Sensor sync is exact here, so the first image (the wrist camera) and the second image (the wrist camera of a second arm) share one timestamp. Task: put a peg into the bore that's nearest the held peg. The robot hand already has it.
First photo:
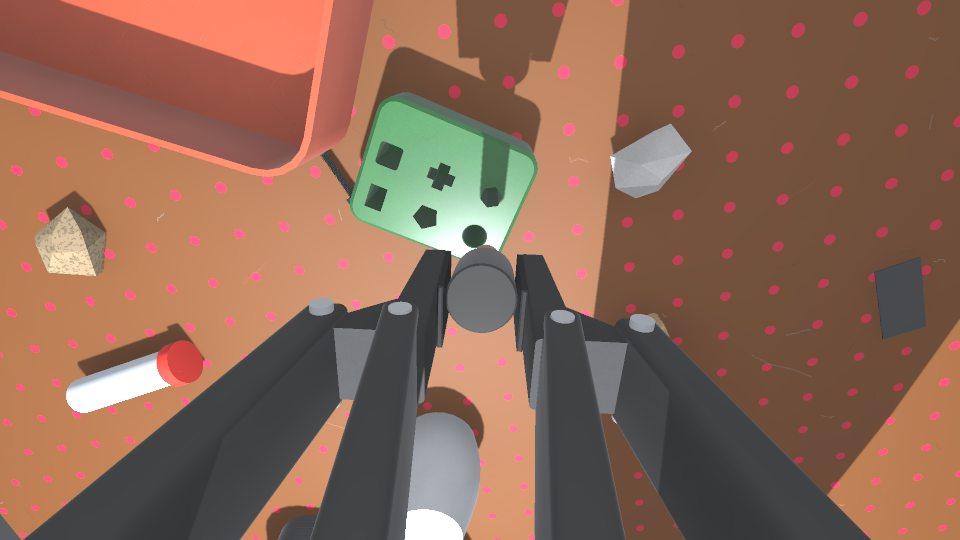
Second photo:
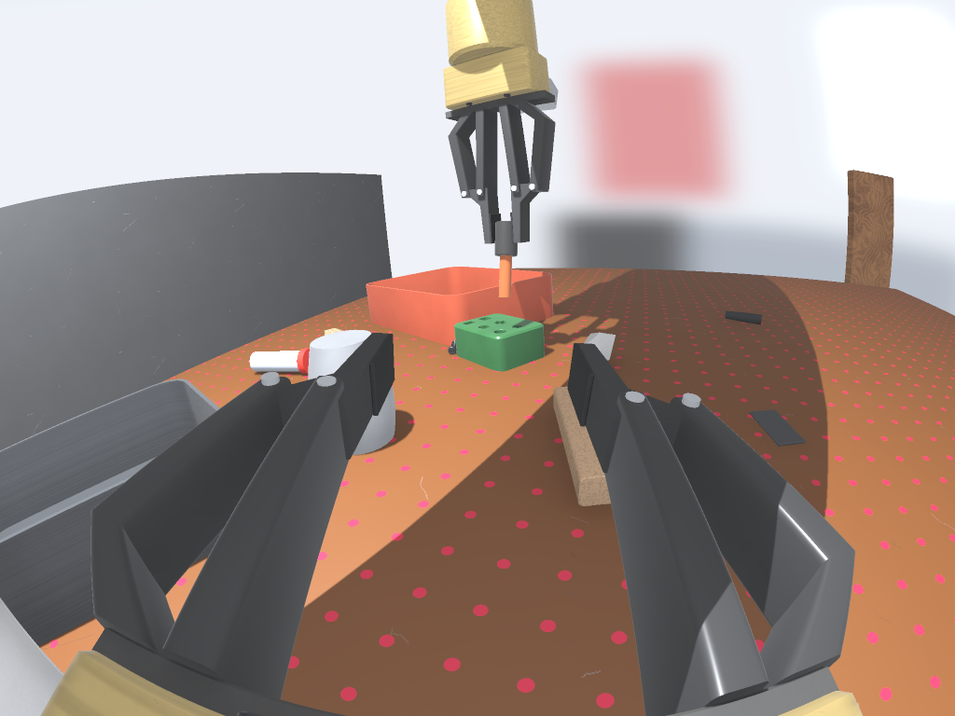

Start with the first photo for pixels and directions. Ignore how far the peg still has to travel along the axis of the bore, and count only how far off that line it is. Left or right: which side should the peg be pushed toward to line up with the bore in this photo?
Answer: left
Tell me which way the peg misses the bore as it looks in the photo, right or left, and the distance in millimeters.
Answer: Right, 5 millimeters
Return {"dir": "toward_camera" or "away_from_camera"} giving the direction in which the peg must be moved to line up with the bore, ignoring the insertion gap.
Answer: {"dir": "away_from_camera"}
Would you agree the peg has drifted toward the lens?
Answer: Yes
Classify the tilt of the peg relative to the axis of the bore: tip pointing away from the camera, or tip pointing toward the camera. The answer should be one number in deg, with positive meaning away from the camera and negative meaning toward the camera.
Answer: 12
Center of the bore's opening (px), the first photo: (474, 236)
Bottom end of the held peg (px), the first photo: (486, 257)
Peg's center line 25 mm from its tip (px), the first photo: (484, 271)
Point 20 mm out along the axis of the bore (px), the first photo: (472, 253)
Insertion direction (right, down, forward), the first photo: [0.03, -0.41, 0.91]
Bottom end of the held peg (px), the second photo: (504, 297)
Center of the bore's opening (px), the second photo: (500, 331)
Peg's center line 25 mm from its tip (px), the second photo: (505, 265)
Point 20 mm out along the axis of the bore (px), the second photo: (498, 307)
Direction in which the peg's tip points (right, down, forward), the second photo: [-0.03, 0.99, 0.15]
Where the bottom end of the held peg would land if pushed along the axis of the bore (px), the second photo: (506, 331)
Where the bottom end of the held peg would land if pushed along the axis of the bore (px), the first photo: (487, 232)
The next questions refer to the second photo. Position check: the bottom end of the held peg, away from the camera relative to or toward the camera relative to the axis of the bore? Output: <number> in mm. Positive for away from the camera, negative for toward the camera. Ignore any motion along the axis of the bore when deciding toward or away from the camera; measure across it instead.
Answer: -1
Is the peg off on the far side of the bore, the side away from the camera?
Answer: No
